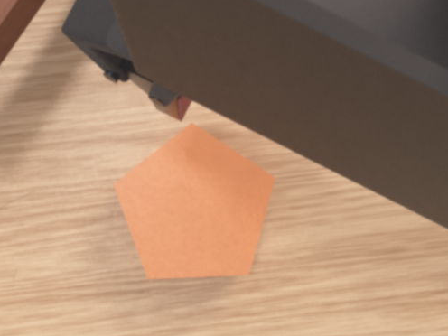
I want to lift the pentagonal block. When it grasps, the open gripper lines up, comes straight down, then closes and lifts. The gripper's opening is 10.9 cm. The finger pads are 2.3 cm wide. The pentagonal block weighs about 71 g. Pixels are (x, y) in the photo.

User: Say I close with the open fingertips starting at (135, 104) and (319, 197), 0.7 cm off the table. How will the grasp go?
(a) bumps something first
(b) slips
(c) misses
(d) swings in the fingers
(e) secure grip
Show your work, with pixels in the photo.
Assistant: Way in: clear.
The fingers overlap it by 1.1 cm from their tips.
Width at the pads: 5.6 cm
Once gripped, the pads press on it about 20° from head-on.
Weight: about 71 g
Center of mass: (194, 207), 3.1 cm horizontally from the middle of where it's gripped
The pads can hold that.
Answer: e
